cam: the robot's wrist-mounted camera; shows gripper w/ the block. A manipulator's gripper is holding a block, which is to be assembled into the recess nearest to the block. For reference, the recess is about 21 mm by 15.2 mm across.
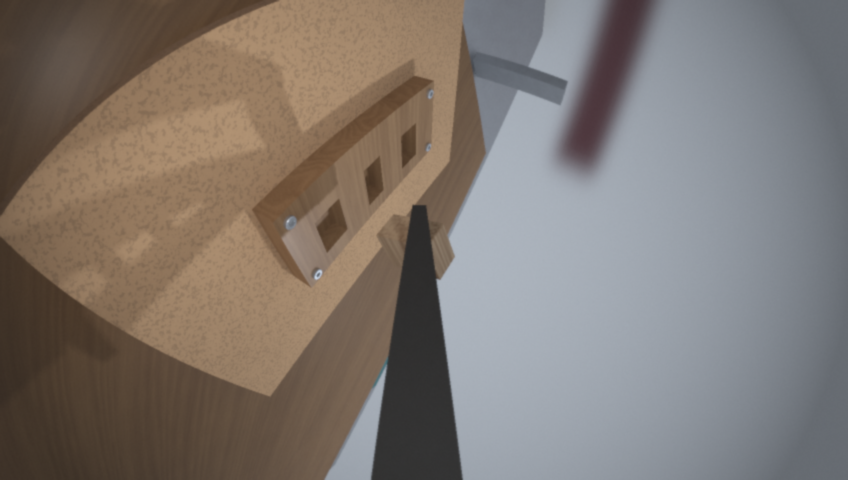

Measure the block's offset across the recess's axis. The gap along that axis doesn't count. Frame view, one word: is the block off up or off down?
up

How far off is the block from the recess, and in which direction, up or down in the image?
6 mm up

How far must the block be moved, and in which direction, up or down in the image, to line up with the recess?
6 mm down

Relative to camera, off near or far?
Far

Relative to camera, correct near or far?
Near

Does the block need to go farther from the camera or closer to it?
Closer to the camera, by 4 mm.

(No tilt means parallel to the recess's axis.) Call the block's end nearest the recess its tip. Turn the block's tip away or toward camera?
toward

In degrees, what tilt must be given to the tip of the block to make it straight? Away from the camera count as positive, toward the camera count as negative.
-20°

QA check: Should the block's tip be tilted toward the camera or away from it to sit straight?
The tip should be tilted 20° toward the camera.

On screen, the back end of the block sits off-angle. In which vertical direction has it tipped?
Up

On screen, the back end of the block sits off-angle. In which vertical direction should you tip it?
Down

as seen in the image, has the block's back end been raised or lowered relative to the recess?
it's been raised.
